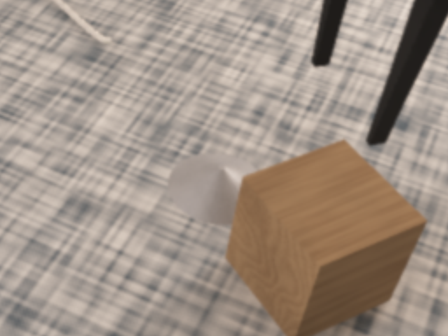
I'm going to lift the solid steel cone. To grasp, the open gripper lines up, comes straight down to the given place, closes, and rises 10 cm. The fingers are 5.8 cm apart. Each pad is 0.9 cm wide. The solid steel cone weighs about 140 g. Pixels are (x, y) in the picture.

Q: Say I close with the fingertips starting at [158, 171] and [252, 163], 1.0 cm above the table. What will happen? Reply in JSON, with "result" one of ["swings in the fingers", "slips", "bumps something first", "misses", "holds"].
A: {"result": "slips"}
